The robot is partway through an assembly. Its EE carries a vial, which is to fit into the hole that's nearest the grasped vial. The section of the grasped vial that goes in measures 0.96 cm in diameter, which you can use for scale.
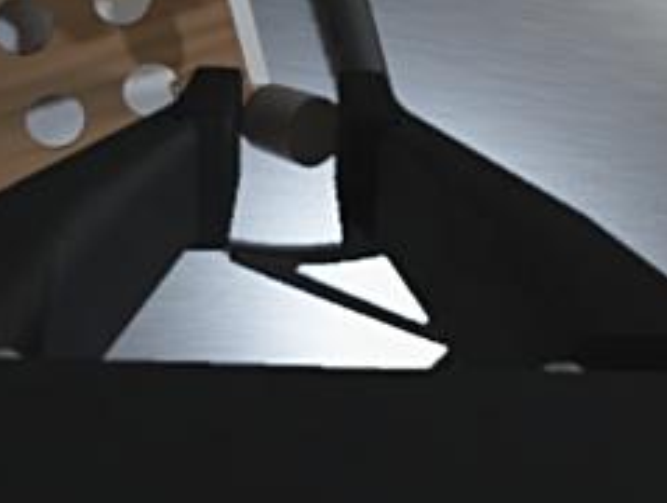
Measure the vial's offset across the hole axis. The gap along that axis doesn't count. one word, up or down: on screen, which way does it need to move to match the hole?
down
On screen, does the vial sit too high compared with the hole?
Yes
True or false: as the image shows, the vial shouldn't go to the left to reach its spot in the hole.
False
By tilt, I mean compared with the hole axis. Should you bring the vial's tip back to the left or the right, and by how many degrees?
The right, 20.5°
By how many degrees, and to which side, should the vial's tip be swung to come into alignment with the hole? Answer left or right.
20.5 degrees, right
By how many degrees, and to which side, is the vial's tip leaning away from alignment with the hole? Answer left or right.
20.5 degrees, left
